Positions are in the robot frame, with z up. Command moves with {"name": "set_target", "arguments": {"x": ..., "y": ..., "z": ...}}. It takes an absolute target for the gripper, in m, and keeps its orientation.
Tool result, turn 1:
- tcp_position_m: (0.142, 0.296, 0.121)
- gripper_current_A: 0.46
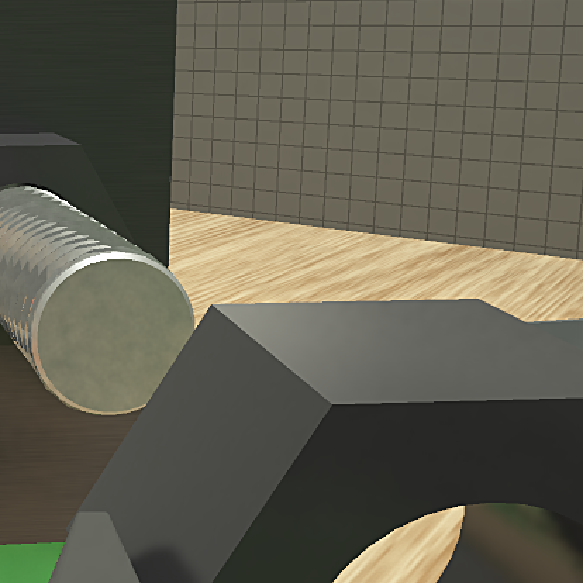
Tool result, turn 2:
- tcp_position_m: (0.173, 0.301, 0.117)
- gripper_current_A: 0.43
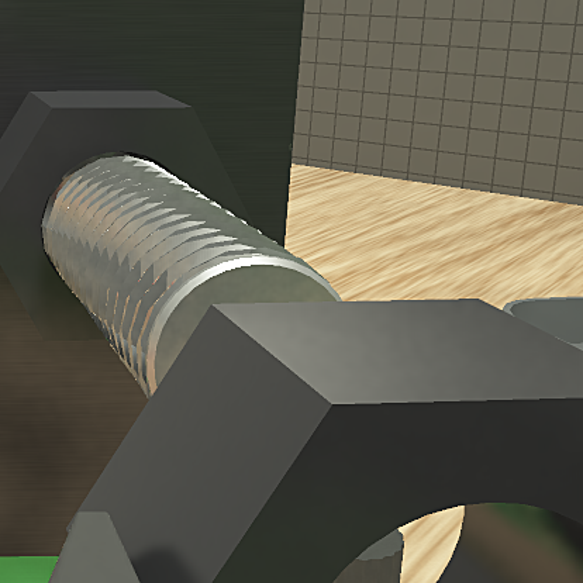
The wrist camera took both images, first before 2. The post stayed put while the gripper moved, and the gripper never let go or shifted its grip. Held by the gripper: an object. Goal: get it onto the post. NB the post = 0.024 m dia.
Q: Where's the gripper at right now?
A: (0.173, 0.301, 0.117)
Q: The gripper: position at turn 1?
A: (0.142, 0.296, 0.121)
